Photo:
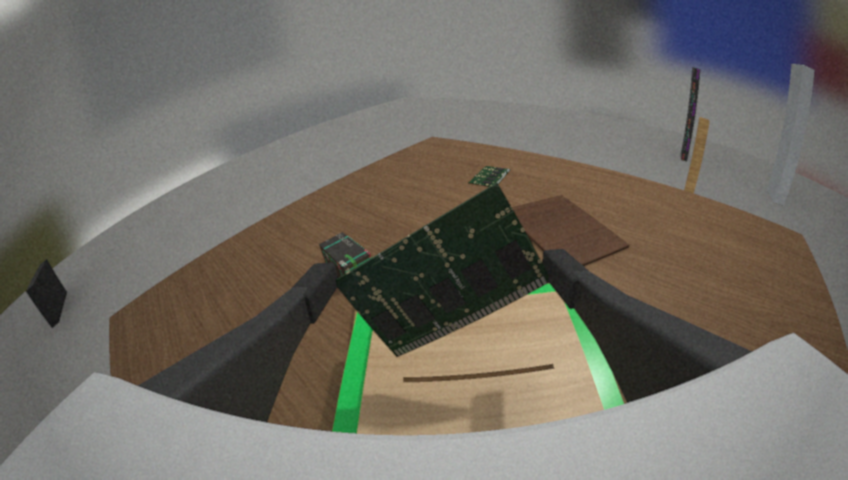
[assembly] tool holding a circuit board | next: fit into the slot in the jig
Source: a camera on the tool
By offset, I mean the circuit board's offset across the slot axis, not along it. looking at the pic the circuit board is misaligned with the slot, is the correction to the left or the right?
to the right

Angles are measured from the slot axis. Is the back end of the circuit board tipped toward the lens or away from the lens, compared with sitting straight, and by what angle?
Away from the lens, 13°

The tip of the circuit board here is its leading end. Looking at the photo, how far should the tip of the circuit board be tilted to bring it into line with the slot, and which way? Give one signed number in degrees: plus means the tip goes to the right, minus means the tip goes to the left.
-29°

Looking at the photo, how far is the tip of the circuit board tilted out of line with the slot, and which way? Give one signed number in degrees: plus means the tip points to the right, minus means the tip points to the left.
29°

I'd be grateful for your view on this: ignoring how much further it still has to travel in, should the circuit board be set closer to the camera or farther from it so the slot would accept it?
closer
